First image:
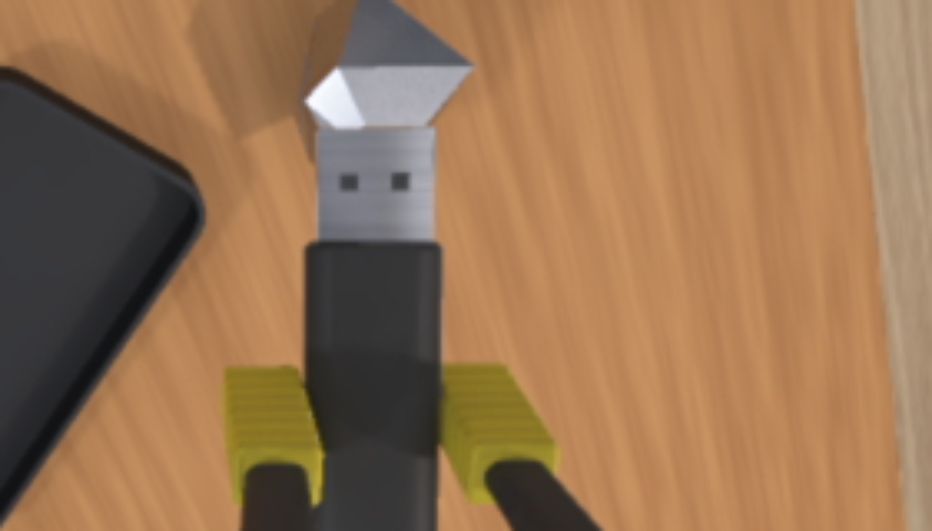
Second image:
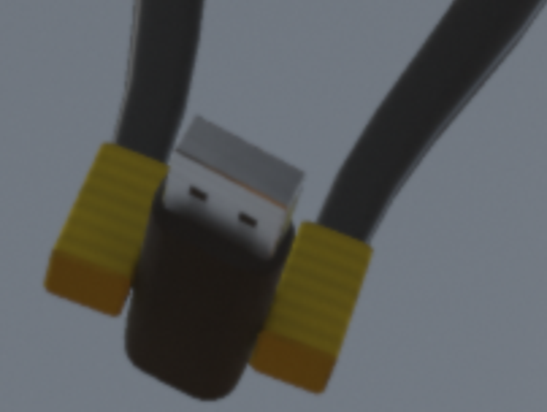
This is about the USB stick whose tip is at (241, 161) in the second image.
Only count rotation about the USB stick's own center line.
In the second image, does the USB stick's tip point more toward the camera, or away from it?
Toward
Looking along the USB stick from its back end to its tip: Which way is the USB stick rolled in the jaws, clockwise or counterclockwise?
Counterclockwise
